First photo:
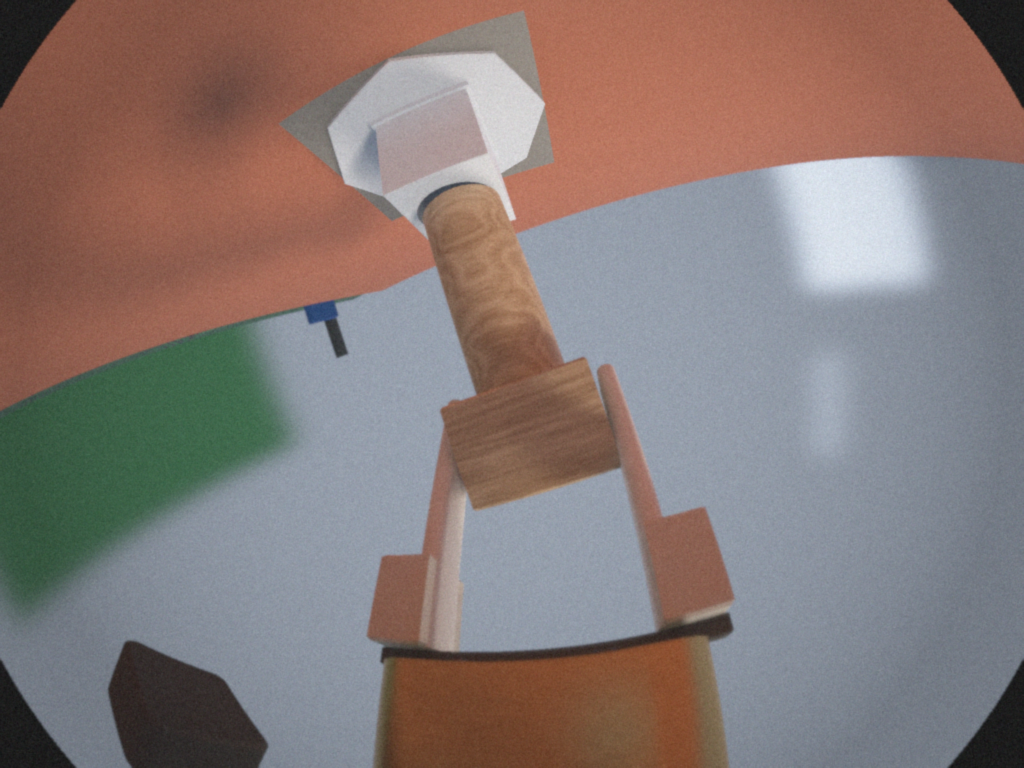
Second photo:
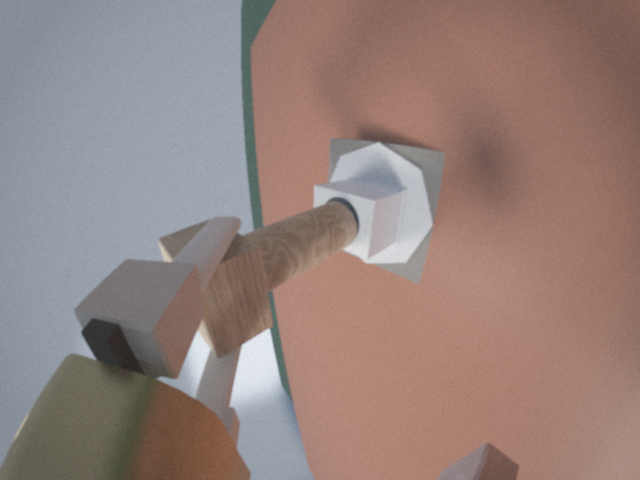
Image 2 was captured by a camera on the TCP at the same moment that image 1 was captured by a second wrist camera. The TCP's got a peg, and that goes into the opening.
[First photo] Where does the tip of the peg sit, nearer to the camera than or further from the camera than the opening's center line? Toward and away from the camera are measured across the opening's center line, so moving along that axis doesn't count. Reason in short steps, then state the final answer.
The first photo: tip at (461, 209), opening at (457, 207)
The second photo: tip at (338, 224), opening at (339, 220)
Let g be the gap along the axis, d the offset away from the first photo's camera, and s the offset to the right in the first photo
s ≈ 1.9 mm
In the first photo it looks 1.4 mm out along the axis: 0.82 g + 0.57 d = 1.4
In the second photo it looks 2.5 mm across the axis (down is positive): -0.67 d + 0.74 s = 2.5
Solving: g = 2.8 mm, d = -1.6 mm
Answer: Nearer
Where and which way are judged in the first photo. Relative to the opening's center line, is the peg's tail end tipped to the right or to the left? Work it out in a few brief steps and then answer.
Tip at (461, 209)
50 mm back along its center line: (490, 293)
If it were straight, that would be at (483, 295)
The difference has a component of 7.6 px to the right
At about 2.17 px/mm, that's 7.6 / 2.17 = 3.5 mm
Its tail end leans asin(3.5 / 50) = 4° that way, so its tip points to the left
Answer: Right
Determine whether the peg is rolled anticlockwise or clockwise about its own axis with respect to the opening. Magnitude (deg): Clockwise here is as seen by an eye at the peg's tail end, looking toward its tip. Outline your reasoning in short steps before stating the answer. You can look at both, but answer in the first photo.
Across its tip, its midline runs from (427, 224) to (496, 194)
Matched to the opening, that would run from (427, 224) to (496, 194)
So it's rolled about 0°
Answer: 0 degrees
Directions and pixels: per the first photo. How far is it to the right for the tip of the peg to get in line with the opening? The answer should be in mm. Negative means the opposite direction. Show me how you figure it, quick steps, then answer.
Tip at (461, 209), opening at (457, 207)
Gap along the axis ≈ 2.8 mm
Pushed straight in, it lands at (460, 204)
Its miss has a component of 3.8 px to the right
Scale that way ≈ 1.95 px/mm
Offset = 3.8 / 1.95 = 1.9 mm
Answer: -1.9
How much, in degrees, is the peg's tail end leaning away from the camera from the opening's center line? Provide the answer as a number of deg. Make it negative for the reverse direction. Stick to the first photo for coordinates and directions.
-1
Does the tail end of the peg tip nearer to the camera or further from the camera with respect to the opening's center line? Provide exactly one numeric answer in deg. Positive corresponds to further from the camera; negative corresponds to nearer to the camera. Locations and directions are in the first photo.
-1
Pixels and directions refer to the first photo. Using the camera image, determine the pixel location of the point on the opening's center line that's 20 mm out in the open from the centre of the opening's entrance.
(464, 238)
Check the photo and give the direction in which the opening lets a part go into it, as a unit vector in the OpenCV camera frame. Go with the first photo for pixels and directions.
[-0.25, -0.96, 0.09]
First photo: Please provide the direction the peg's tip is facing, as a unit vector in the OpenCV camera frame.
[-0.32, -0.94, 0.10]
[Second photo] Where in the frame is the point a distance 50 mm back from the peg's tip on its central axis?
(294, 244)
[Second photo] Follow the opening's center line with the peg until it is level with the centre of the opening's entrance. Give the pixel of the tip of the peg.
(340, 223)
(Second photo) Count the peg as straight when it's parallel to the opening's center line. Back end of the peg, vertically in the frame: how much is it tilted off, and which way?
3°, down
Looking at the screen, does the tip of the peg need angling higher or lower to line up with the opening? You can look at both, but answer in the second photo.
Lower
